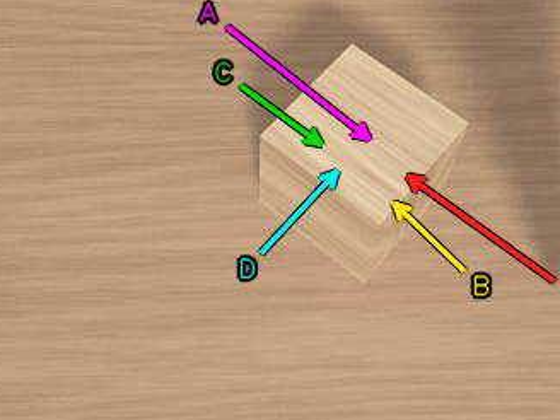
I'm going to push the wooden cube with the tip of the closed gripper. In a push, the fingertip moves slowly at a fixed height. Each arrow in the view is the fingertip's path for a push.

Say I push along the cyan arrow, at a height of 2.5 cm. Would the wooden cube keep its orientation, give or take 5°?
Yes
